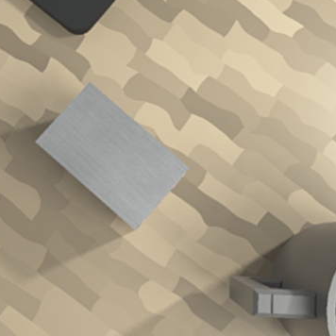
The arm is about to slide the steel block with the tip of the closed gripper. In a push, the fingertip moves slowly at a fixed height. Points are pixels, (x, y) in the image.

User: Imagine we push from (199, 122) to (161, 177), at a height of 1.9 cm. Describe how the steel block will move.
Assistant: It slides, and turns clockwise by about 35° (seen from above).
